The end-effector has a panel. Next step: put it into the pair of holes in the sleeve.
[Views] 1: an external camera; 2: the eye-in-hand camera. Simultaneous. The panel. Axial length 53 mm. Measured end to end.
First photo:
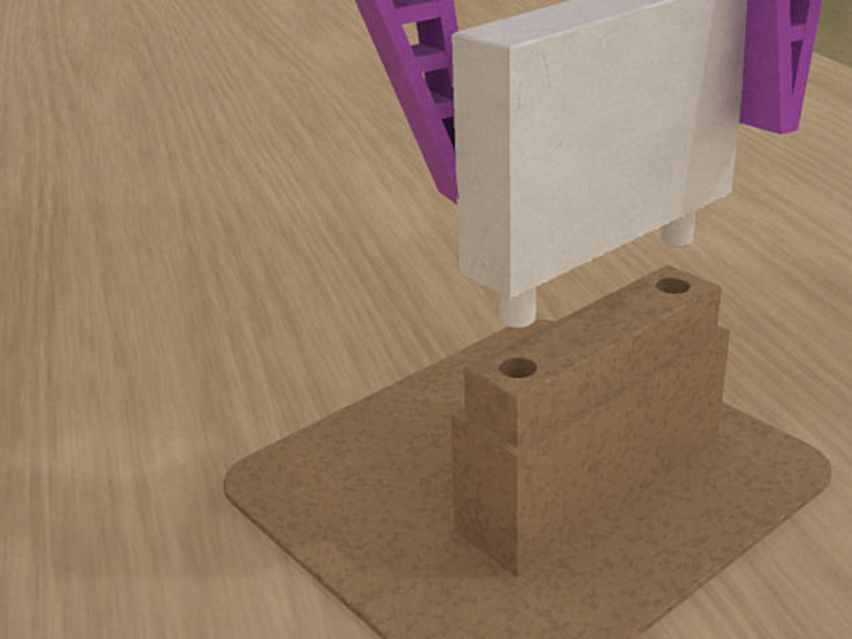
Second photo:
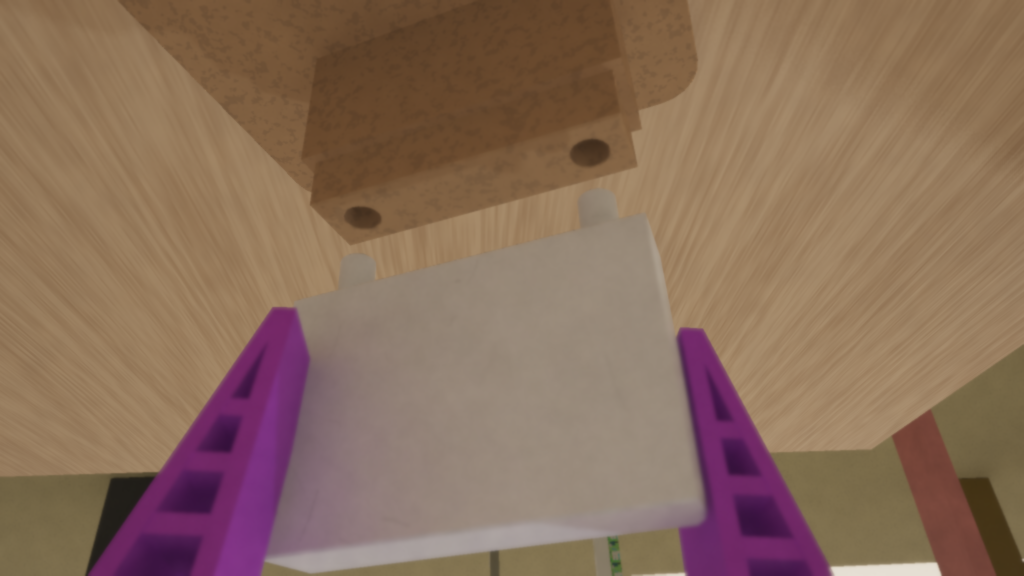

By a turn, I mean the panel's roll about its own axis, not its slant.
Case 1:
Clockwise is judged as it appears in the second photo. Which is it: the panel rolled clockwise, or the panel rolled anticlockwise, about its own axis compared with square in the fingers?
Anticlockwise
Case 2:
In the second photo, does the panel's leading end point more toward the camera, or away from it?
Away
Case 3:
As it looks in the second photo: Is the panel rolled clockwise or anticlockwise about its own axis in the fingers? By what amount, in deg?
Anticlockwise, 23°
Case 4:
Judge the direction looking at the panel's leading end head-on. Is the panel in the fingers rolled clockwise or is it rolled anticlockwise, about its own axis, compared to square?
Clockwise
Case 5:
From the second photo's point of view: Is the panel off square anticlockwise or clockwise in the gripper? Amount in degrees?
Anticlockwise, 23°
